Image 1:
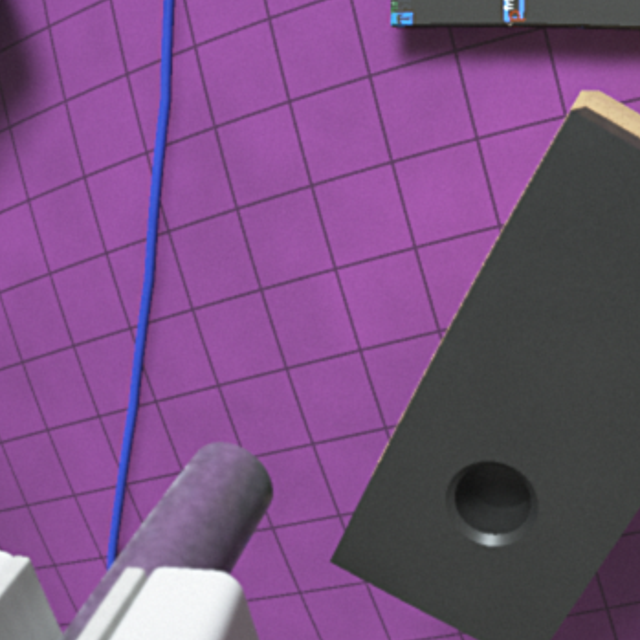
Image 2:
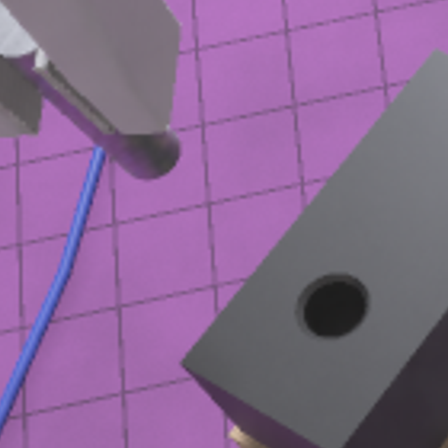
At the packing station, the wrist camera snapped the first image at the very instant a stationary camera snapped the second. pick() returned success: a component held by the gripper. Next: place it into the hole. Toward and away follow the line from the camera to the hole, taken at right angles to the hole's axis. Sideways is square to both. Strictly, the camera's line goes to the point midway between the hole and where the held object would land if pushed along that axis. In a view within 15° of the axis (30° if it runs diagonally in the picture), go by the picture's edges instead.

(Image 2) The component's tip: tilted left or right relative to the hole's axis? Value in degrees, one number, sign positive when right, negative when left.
5
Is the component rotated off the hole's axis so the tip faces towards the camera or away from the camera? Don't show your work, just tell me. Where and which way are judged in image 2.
Away
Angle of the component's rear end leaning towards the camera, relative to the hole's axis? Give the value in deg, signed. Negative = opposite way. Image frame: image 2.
6
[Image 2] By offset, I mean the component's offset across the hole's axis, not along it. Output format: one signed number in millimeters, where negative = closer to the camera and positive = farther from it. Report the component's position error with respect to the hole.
31.9
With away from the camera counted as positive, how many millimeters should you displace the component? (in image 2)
-31.9 mm
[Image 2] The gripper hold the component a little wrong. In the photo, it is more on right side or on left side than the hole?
Left side
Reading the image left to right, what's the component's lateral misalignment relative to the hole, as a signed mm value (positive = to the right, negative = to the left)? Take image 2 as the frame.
-10.6 mm
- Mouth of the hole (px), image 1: (491, 504)
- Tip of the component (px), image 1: (231, 482)
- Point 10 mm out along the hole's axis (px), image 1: (482, 533)
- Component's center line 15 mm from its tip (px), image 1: (185, 551)
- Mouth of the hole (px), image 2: (332, 306)
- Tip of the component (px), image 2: (151, 152)
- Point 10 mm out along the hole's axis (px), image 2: (317, 285)
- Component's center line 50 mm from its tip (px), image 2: (38, 44)
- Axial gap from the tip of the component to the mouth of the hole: 32.9 mm
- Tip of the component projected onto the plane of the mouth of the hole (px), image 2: (209, 229)
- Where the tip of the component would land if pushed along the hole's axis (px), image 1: (313, 396)
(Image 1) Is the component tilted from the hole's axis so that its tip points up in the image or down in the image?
Up
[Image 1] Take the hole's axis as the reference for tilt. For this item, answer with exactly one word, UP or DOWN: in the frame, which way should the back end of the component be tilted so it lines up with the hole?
UP
